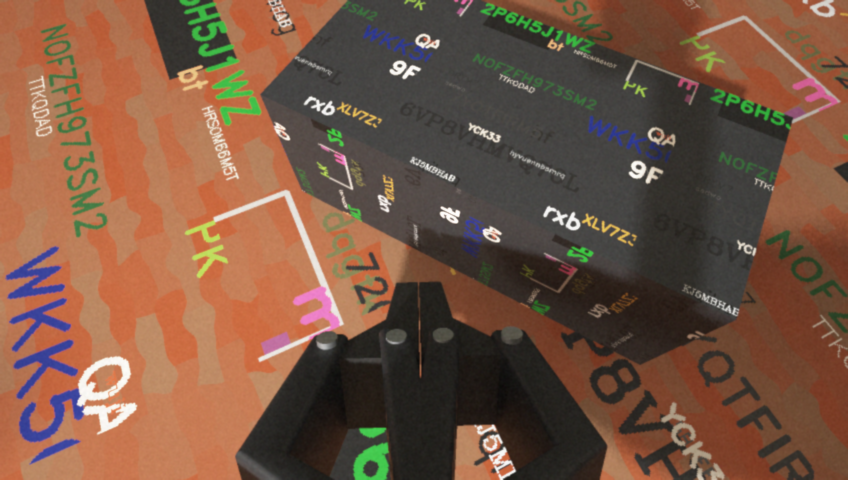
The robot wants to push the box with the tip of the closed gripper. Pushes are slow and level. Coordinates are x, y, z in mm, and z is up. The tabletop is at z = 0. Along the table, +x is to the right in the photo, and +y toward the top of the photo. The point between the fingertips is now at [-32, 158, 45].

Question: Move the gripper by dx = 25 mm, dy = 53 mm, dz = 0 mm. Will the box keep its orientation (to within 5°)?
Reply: Yes

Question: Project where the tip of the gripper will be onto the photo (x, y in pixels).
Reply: [497, 159]

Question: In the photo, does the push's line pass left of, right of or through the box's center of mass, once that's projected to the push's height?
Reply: Through it

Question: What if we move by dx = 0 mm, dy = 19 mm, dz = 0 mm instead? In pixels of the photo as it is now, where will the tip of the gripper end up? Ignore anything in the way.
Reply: [418, 253]

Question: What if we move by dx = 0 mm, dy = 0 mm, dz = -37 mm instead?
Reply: [419, 344]

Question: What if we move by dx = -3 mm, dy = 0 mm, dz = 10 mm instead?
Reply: [407, 302]

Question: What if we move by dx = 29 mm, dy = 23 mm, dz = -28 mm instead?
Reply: [501, 273]

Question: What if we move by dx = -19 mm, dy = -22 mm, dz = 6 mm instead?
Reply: [341, 393]
